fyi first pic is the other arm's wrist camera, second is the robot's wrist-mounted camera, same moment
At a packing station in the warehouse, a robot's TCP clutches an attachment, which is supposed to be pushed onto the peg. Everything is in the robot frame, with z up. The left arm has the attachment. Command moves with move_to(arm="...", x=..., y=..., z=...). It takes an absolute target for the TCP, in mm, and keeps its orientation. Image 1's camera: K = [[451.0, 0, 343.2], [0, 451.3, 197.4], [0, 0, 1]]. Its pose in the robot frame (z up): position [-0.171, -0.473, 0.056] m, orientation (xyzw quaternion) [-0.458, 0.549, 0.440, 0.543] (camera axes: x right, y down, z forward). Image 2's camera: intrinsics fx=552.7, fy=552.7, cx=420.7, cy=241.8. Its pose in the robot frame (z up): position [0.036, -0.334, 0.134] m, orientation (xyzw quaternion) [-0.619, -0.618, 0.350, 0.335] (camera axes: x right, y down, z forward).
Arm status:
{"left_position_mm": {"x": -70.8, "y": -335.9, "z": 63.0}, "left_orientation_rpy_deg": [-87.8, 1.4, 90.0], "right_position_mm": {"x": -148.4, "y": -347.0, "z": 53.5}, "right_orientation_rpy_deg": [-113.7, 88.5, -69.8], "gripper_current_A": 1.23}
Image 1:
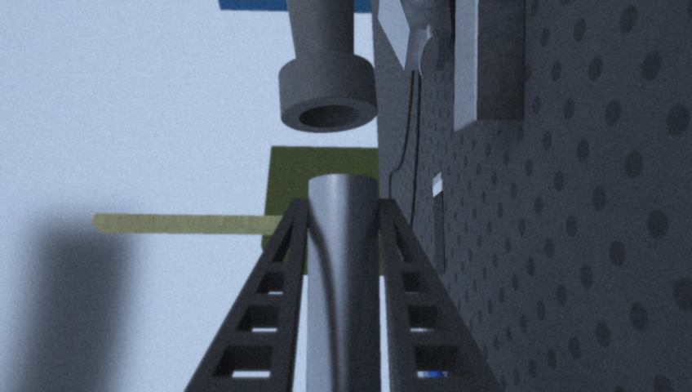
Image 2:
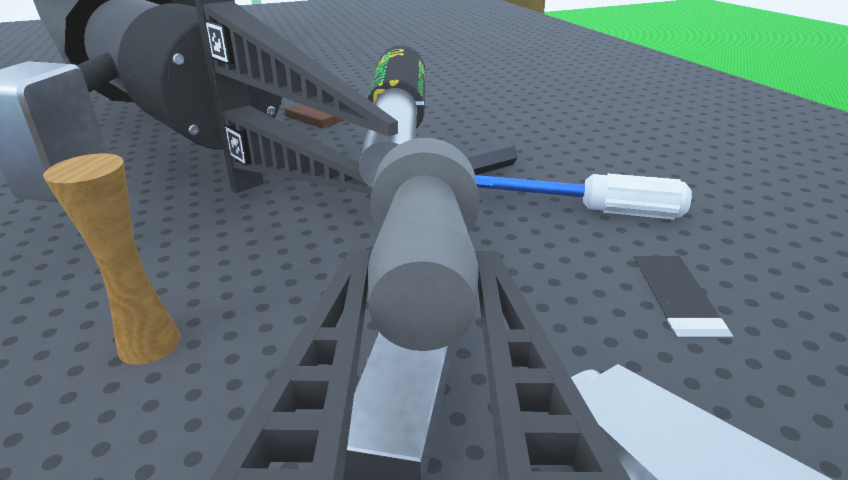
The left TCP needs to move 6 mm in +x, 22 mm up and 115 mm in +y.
move_to(arm="left", x=-64.8, y=-220.9, z=85.0)
